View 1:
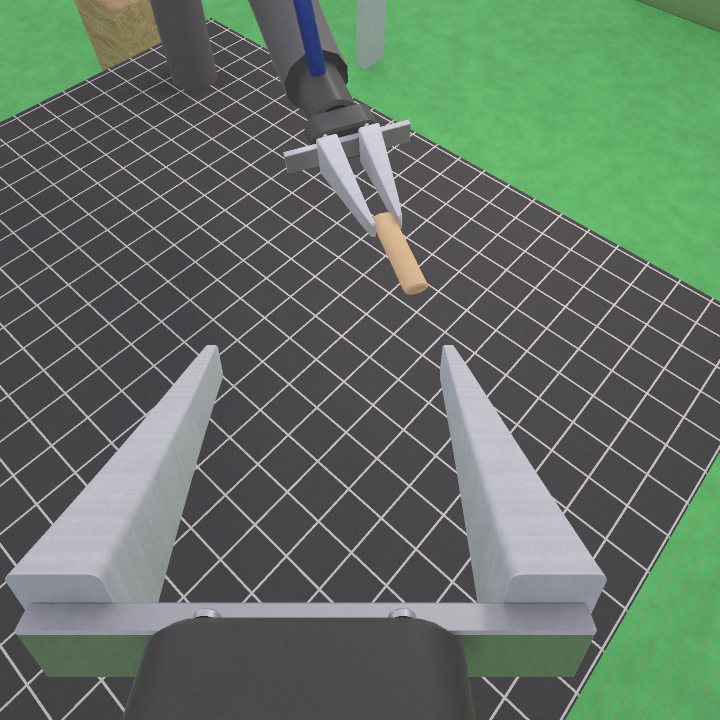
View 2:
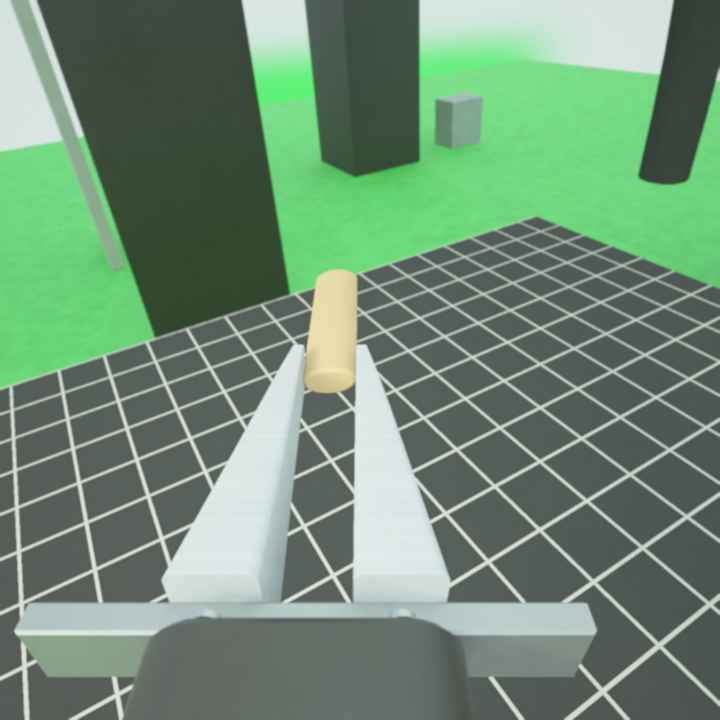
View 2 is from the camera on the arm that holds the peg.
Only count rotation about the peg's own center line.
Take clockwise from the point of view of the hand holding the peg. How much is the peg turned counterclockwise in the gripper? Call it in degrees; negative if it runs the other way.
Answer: 6.1
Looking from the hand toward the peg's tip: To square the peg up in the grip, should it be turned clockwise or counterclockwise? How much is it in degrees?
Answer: clockwise, 6.1°
